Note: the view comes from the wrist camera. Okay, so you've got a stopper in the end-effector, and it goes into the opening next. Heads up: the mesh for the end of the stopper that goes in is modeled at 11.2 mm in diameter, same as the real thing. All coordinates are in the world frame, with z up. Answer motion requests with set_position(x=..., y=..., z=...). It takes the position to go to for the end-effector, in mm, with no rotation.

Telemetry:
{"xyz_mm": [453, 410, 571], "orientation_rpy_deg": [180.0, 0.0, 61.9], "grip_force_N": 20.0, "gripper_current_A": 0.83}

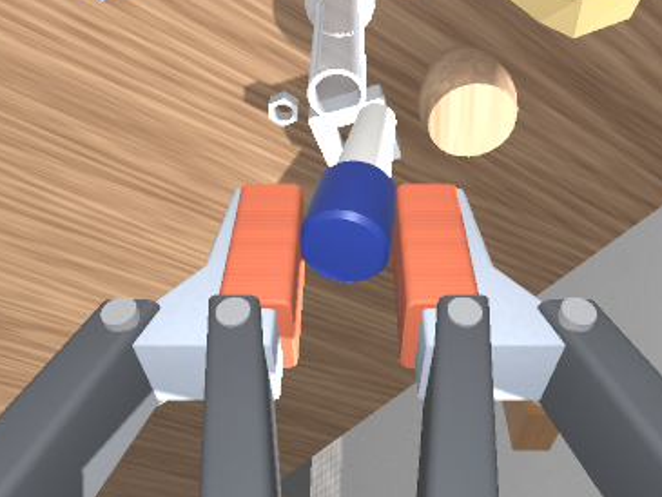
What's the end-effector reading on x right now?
453
